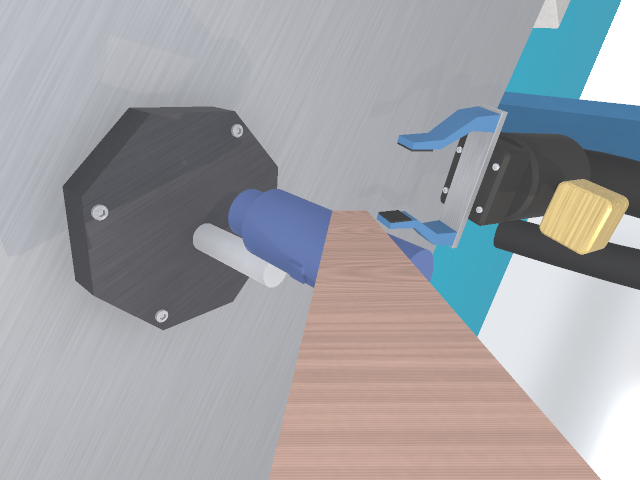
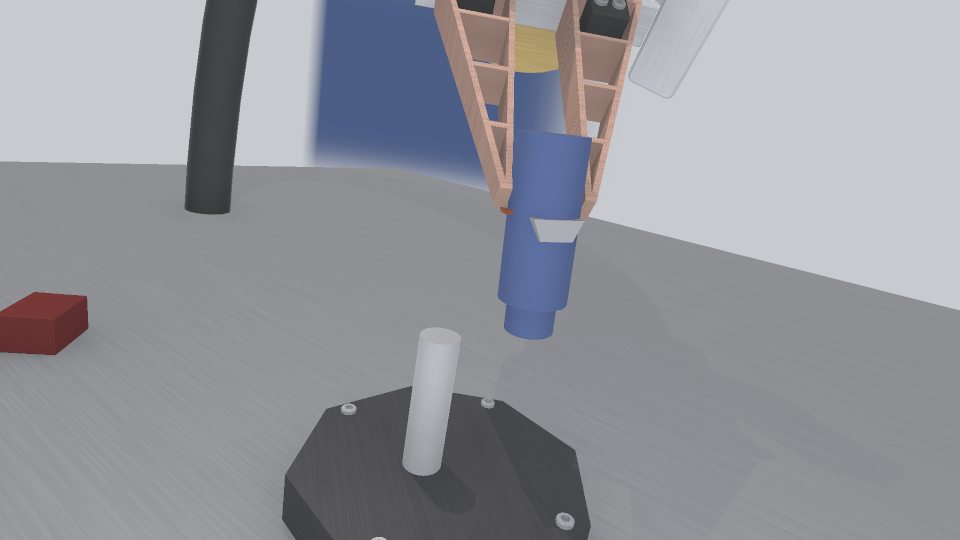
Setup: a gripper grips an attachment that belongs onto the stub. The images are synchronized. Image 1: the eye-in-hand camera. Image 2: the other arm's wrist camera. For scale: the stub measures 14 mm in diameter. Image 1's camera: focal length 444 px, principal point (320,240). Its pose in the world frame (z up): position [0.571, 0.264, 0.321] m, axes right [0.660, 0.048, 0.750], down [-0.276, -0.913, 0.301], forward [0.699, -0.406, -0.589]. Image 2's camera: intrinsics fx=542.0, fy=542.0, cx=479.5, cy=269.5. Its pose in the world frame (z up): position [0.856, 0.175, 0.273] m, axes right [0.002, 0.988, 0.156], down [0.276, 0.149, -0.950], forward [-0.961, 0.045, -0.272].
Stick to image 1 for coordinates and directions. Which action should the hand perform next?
Swing the attachment's rear end 3 degrees up in the image and 2 degrees toward the camera, pivoting on its leading end. Shift the attachment 17 mm down in the image and 31 mm away from the camera. Then guide it straight on.
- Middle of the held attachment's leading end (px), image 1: (247,212)
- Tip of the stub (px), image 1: (275,272)
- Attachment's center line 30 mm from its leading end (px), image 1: (306,240)
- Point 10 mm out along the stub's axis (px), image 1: (292,280)
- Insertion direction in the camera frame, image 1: [-0.75, -0.30, 0.59]
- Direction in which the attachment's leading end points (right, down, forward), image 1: [-0.75, -0.35, 0.56]
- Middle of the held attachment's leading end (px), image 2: (528,329)
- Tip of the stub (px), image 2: (440,335)
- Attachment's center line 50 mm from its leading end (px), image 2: (545,194)
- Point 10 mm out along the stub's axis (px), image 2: (444,308)
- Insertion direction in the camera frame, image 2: [-0.16, 0.95, 0.27]
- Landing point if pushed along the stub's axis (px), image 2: (527,331)
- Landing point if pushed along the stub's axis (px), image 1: (245,211)

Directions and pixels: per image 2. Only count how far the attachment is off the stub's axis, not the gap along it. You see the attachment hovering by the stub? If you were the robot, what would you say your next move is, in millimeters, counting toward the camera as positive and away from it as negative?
+18 mm

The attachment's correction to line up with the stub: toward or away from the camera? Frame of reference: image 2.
Toward
